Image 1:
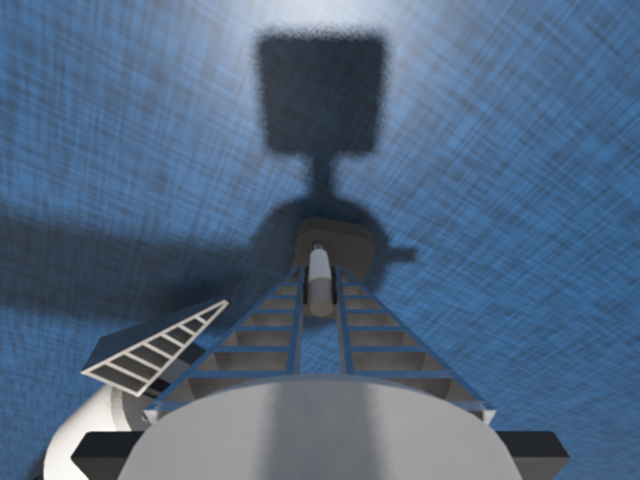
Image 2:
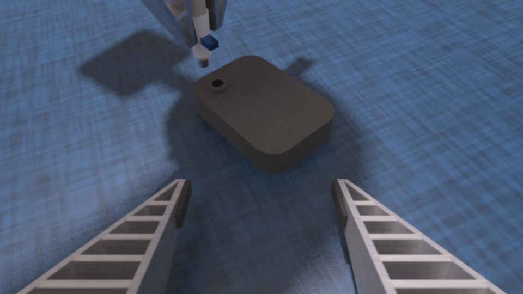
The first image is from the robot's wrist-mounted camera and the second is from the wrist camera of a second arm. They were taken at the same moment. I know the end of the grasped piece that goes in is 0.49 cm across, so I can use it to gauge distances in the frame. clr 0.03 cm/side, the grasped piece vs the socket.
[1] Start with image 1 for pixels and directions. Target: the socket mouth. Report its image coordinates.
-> [318, 251]
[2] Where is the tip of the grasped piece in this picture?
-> [318, 248]
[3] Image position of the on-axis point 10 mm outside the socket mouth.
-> [318, 262]
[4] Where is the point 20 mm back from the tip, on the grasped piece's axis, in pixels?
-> [319, 274]
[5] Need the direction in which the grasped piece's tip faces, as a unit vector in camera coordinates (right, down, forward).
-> [-0.03, -0.56, 0.83]
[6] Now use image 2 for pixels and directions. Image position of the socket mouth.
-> [217, 83]
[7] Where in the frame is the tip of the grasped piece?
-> [204, 64]
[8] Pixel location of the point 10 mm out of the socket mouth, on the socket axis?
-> [214, 66]
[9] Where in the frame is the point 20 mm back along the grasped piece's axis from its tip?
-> [198, 26]
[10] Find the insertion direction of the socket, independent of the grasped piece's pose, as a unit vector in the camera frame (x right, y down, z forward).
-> [0.05, 0.65, 0.76]
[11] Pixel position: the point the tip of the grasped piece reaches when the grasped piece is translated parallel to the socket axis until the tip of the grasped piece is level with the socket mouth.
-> [206, 77]
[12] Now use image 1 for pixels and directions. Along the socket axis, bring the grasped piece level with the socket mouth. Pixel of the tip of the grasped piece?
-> [318, 239]
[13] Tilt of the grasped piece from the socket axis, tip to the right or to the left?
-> Left
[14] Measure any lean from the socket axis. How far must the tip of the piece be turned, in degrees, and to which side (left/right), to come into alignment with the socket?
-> 1.9 degrees, right
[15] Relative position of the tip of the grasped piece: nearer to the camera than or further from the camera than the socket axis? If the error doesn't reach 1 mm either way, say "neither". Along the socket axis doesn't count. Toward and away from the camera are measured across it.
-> Nearer
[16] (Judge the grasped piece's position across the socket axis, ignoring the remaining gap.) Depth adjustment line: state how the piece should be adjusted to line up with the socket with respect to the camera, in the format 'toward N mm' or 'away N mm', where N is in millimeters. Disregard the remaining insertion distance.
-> away 7 mm
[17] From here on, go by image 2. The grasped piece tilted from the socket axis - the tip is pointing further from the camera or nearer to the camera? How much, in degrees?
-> 0.2° nearer
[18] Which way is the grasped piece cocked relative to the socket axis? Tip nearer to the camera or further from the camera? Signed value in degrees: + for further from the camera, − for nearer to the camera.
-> -0.2
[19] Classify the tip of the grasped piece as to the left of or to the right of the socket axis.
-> Left
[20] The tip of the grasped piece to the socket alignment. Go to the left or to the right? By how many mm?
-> 5 mm right
